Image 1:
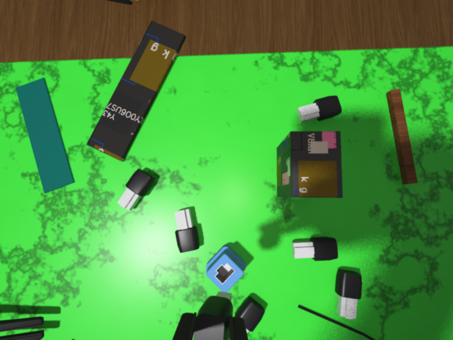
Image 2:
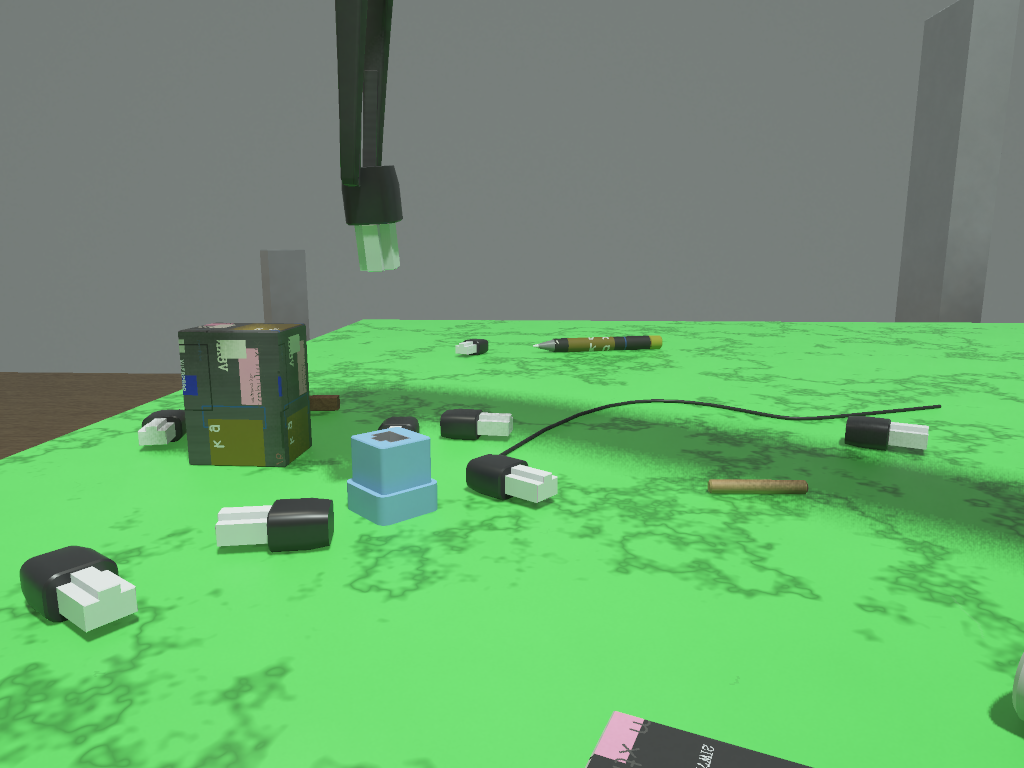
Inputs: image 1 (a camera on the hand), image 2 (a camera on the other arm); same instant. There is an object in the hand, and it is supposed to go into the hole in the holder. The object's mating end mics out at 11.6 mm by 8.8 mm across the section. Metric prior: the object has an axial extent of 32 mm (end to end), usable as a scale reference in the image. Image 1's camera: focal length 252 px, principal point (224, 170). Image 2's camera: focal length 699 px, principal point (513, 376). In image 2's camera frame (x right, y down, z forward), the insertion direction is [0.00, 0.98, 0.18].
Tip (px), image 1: (224, 304)
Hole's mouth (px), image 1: (224, 273)
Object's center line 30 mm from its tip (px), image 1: (209, 333)
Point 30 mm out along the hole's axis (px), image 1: (222, 289)
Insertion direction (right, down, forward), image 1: [0.04, 0.10, 0.99]
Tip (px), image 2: (380, 268)
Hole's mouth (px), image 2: (390, 436)
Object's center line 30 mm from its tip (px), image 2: (369, 174)
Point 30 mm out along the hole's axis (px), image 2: (387, 349)
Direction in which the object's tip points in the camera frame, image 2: [0.06, 0.95, 0.31]
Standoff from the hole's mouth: 57 mm
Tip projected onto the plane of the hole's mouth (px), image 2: (386, 434)
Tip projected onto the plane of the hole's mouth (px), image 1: (227, 270)

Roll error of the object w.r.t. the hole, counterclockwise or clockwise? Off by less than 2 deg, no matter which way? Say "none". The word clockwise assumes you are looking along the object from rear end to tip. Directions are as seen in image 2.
Counterclockwise

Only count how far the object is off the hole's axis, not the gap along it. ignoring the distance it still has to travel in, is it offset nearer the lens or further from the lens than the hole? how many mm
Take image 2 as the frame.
further from the lens, 3 mm

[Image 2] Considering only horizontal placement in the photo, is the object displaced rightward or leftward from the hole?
It's displaced leftward.

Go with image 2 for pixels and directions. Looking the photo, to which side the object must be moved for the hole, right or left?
Right

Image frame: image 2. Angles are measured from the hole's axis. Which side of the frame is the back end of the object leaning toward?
Left

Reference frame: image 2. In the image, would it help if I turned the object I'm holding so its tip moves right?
No

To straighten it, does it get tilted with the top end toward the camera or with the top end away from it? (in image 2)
Top away

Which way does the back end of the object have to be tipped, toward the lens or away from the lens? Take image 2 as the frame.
Away from the lens
